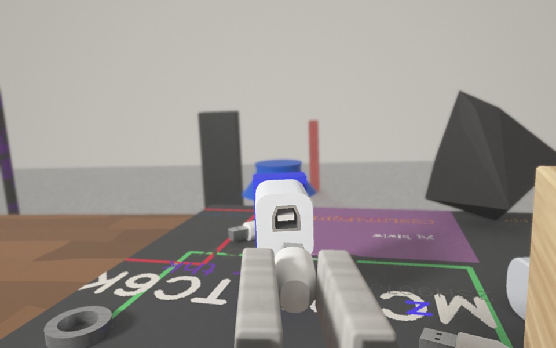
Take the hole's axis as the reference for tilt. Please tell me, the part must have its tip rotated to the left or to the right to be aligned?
To the left.

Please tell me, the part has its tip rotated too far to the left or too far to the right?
Too far to the right.

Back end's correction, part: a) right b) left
a

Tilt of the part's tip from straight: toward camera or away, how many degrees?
Away, 4°

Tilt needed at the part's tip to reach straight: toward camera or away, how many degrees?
Toward, 4°

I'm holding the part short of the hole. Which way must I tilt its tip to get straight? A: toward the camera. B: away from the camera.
A

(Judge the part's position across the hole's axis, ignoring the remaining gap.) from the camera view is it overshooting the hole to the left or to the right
to the left

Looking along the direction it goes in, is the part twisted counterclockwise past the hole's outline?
No.
